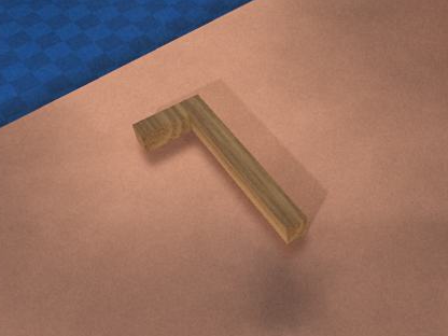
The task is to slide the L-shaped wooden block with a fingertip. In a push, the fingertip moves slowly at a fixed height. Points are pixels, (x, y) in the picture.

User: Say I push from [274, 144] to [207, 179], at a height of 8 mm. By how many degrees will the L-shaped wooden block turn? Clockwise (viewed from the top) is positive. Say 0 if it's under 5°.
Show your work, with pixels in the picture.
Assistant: In the picture, it goes mostly left.
The center of mass is at [221, 154].
The push's line passes below the center of mass.
Pushing left, below the center of mass, turns it clockwise.
Answer: 28
